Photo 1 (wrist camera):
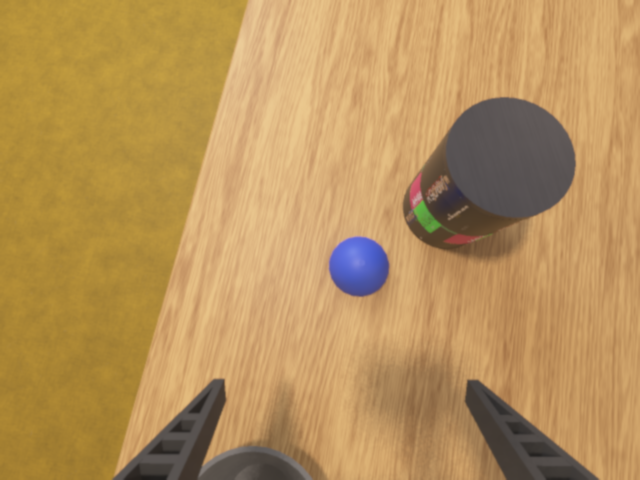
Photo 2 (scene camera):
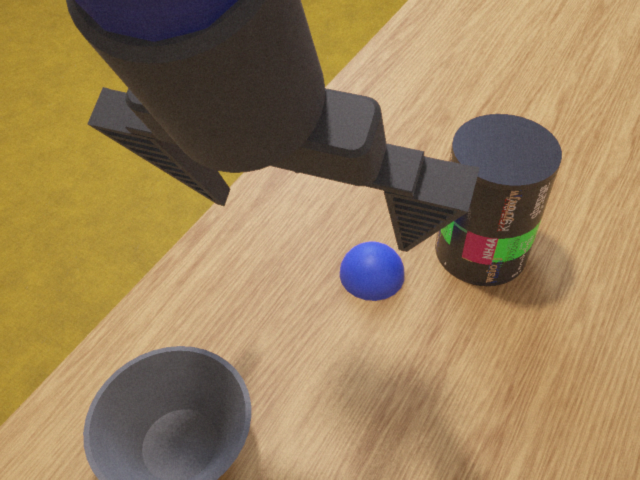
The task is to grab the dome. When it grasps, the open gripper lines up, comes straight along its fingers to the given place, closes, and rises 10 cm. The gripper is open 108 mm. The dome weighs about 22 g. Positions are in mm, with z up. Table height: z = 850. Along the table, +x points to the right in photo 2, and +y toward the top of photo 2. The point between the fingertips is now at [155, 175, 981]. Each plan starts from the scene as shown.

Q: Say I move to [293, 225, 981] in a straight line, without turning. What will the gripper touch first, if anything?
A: Nothing

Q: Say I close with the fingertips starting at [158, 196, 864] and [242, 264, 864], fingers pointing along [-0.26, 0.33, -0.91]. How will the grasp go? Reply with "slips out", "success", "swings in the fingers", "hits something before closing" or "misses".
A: hits something before closing

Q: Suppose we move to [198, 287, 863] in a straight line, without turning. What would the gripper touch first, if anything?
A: The can

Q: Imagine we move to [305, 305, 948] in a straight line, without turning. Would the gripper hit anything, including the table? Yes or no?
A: Yes

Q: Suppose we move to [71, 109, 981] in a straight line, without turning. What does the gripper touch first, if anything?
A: Nothing
